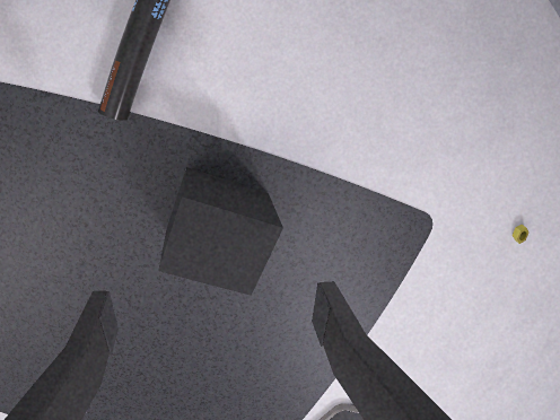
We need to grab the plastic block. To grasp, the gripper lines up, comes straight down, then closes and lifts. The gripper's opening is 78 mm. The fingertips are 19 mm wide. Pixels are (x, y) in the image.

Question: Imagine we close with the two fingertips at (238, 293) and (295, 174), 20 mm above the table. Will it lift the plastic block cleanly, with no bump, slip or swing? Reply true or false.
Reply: true
